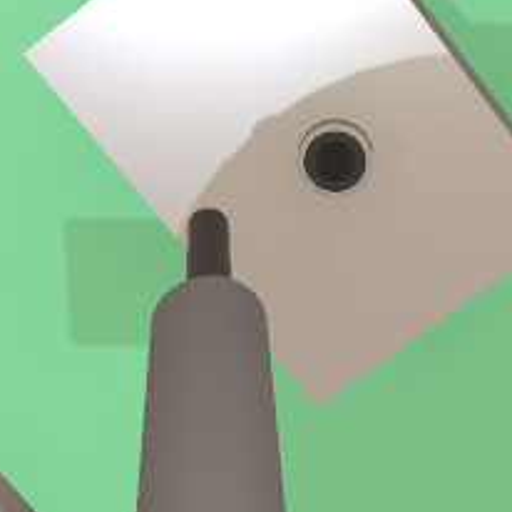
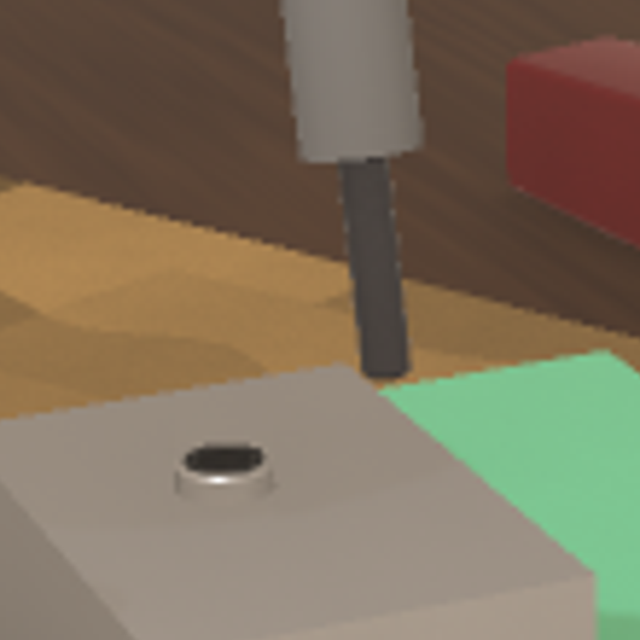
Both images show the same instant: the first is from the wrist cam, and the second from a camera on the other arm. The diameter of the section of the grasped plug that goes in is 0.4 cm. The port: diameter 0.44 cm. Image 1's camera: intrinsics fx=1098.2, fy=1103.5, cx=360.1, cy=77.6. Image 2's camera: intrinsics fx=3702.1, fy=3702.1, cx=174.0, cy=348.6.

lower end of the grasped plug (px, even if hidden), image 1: (208, 223)
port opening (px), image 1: (335, 161)
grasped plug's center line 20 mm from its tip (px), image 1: (209, 340)
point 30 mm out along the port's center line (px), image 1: (326, 273)
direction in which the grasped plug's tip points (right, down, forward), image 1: [-0.13, -0.35, 0.93]
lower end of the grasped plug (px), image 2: (387, 377)
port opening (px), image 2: (224, 459)
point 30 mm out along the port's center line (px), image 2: (210, 95)
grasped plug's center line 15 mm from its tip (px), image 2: (366, 189)
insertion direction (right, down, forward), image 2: [0.04, 0.94, 0.35]
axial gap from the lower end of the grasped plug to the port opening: 6.3 mm
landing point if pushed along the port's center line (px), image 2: (389, 451)
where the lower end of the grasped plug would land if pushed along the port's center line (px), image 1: (216, 202)
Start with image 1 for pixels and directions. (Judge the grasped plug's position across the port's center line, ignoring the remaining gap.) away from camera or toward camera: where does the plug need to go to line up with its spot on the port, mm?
toward camera, 7.3 mm
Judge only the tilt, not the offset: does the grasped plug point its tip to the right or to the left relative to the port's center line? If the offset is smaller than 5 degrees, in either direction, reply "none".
left
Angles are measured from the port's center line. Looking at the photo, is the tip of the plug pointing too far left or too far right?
It's pointing too far left.
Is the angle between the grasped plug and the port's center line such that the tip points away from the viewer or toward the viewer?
toward
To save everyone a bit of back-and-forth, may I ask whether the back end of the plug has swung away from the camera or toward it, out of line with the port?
Away
